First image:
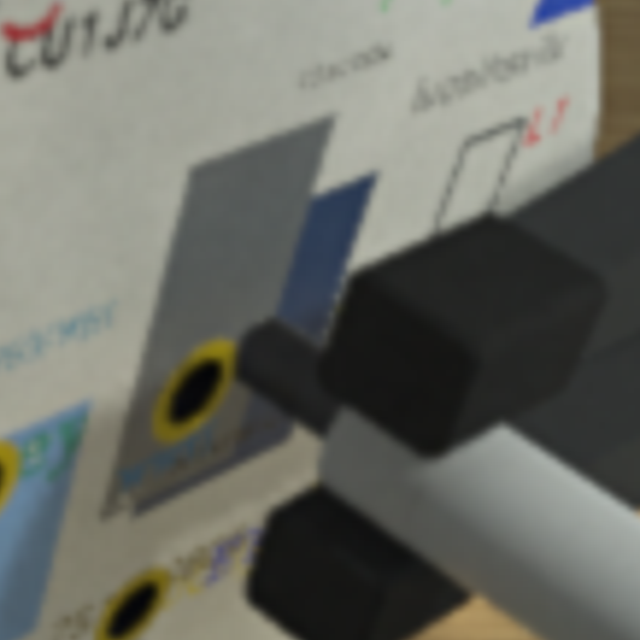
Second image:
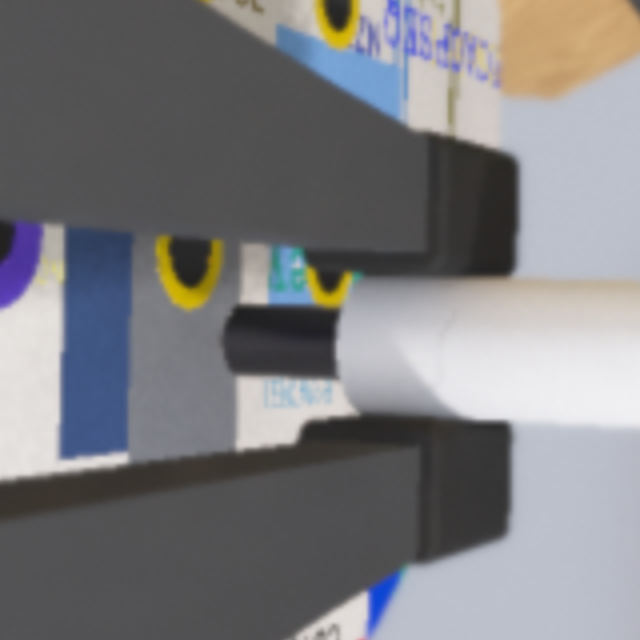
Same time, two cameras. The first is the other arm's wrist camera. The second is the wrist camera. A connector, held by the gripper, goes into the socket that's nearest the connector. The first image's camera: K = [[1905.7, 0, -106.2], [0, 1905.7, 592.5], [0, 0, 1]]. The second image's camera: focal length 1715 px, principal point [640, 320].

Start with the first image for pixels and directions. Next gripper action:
Shift the connector 5.2 mm toward the bottom of the picture and 4.3 mm further from the camera. Then guide it straight in.
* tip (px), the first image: [250, 343]
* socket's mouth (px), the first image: [194, 391]
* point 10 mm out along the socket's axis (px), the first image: [293, 463]
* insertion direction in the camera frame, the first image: [-0.64, -0.58, 0.51]
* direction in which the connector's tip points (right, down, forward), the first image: [-0.64, -0.58, 0.51]
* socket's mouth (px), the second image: [190, 248]
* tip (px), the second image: [231, 339]
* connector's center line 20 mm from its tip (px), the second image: [484, 348]
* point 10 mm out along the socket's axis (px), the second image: [312, 250]
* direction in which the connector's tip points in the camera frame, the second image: [-0.96, -0.03, 0.28]
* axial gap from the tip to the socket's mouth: 3.6 mm
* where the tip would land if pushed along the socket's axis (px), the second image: [188, 338]
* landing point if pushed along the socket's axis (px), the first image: [214, 318]
